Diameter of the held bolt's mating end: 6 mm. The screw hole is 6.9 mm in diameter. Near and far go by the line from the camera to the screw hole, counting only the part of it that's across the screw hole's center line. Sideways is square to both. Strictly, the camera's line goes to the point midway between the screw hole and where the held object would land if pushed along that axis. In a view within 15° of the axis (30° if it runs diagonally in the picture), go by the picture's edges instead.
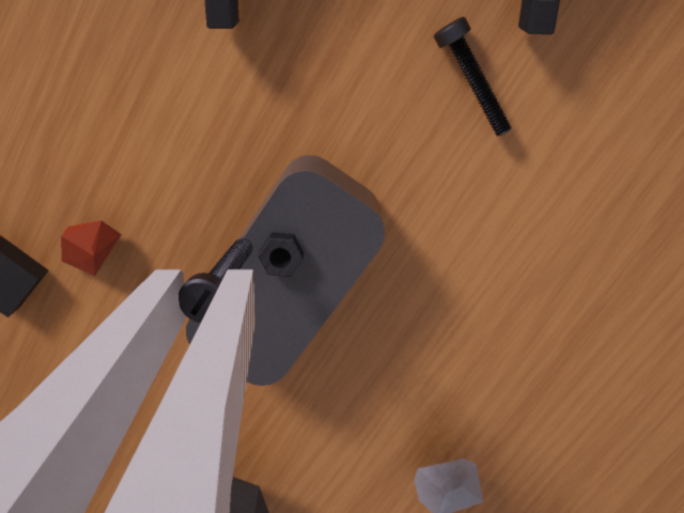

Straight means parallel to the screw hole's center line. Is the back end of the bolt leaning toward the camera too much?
No
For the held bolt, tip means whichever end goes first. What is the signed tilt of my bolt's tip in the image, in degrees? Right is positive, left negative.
6°
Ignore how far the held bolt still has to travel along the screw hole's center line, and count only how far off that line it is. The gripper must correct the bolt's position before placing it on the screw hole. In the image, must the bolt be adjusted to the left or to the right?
To the right
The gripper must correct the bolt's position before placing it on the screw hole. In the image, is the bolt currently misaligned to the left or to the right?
To the left
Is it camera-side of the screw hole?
Yes.
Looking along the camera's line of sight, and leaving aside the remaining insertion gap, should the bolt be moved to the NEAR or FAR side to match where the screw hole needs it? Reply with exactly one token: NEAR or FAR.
FAR
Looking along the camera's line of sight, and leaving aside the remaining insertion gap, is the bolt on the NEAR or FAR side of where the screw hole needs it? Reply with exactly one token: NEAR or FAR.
NEAR
